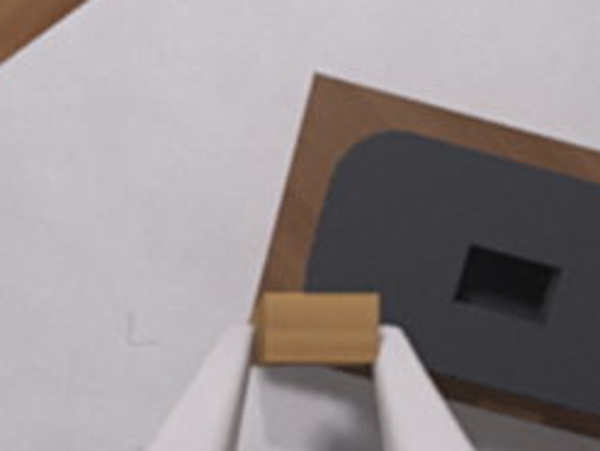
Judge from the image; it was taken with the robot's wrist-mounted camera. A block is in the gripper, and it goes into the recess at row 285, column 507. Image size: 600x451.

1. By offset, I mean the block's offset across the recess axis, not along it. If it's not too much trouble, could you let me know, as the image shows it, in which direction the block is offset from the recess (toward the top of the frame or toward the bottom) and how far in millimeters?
Toward the bottom of the frame, 8 mm

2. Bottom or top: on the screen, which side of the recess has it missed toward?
bottom

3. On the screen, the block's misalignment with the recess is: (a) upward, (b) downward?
(b) downward

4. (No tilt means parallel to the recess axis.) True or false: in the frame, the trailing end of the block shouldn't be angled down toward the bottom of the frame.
False

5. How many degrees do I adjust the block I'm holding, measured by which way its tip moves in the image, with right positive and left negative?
9°

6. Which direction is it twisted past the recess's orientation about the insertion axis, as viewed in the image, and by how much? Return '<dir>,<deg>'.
counterclockwise,14

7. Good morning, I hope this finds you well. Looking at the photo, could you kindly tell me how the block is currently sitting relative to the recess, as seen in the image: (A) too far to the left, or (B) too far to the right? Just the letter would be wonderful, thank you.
A

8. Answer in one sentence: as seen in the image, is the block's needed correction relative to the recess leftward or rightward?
Its needed correction is rightward.
